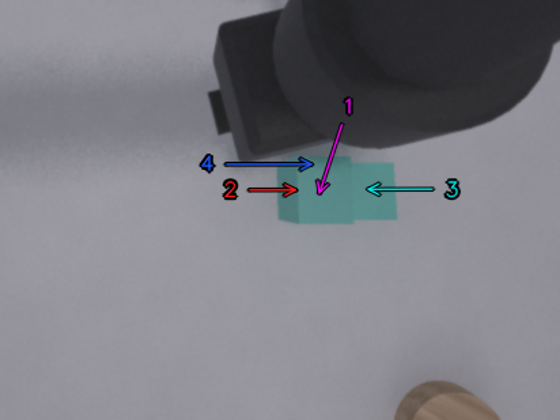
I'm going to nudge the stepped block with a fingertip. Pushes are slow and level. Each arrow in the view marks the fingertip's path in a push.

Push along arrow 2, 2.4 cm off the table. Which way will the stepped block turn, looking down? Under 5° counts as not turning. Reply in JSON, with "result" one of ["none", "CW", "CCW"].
{"result": "none"}
